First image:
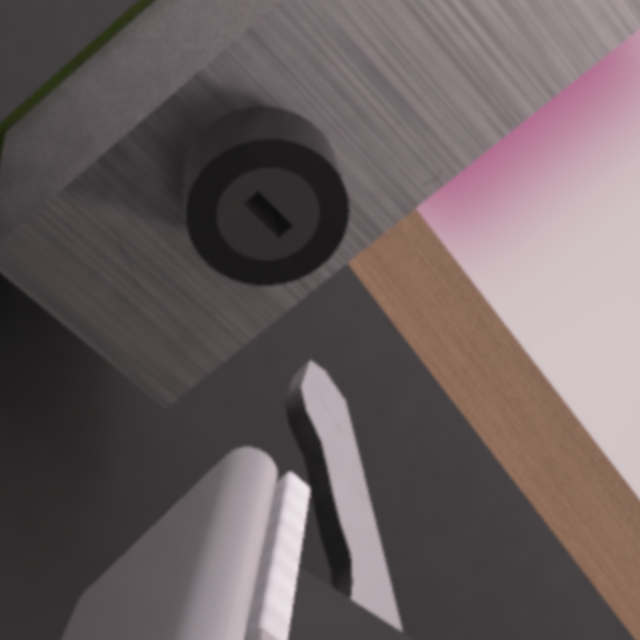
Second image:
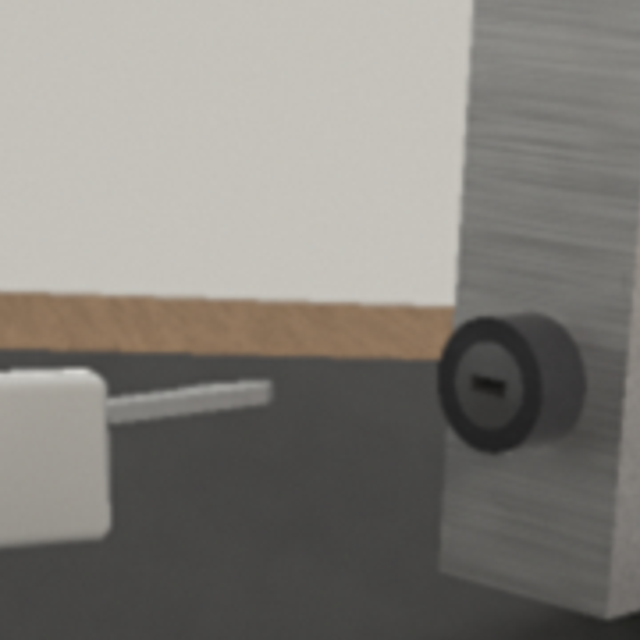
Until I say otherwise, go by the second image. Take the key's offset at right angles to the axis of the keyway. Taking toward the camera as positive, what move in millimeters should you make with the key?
2 mm
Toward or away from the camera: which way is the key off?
Away from the camera
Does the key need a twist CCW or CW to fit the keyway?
It needs a 6° twist CW.
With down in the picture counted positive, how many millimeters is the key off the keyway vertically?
-3 mm
